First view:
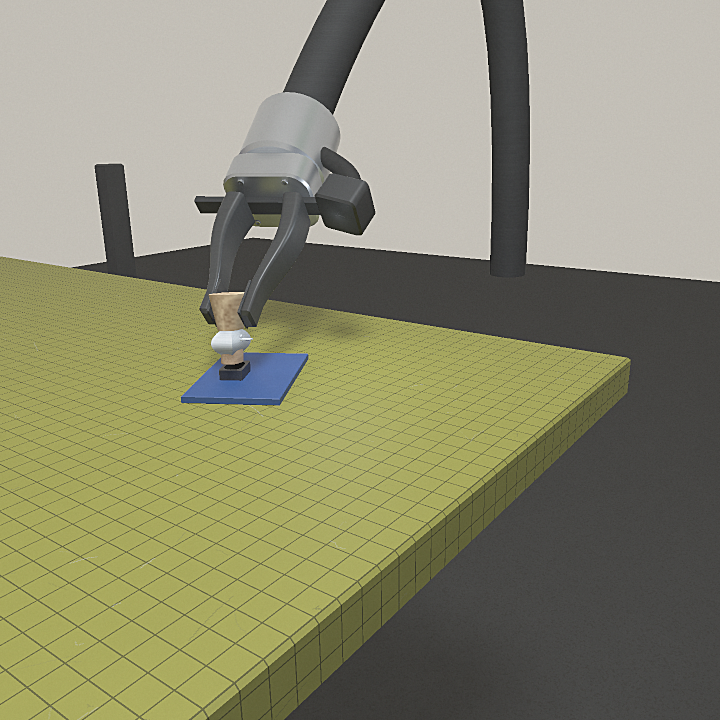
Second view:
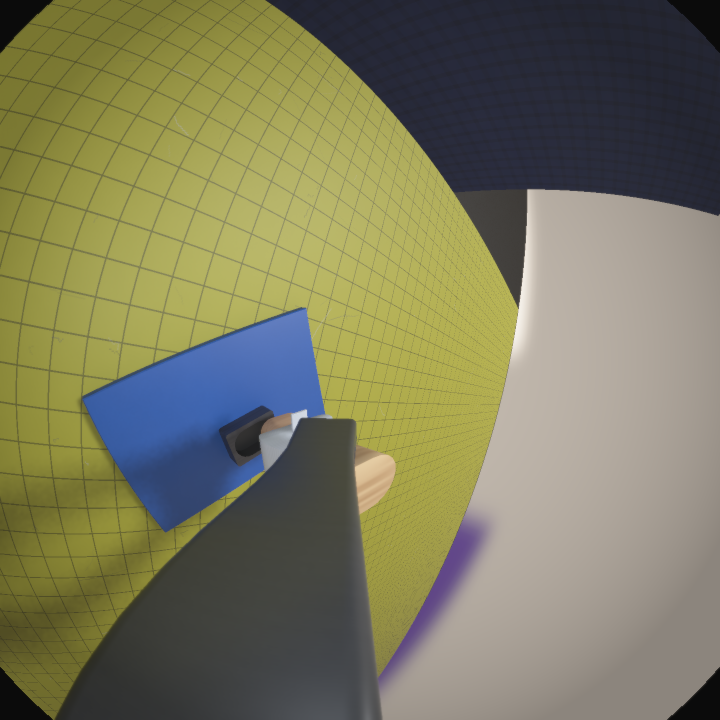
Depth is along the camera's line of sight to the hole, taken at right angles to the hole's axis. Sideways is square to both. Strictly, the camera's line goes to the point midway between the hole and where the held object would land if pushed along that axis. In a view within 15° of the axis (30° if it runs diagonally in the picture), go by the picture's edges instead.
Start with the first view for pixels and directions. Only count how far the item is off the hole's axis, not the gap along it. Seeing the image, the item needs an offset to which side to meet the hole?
The right
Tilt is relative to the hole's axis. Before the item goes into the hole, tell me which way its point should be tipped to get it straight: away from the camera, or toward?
Away
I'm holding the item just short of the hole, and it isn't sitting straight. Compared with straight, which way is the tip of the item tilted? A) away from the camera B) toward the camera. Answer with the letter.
B
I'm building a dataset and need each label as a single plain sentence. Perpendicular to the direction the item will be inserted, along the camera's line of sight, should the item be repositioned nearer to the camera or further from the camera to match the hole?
It should be repositioned further from the camera.
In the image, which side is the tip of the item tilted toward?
Left
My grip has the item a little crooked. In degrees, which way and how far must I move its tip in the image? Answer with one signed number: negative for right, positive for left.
-1.5°
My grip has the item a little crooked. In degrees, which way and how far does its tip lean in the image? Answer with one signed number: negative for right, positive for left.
1.5°
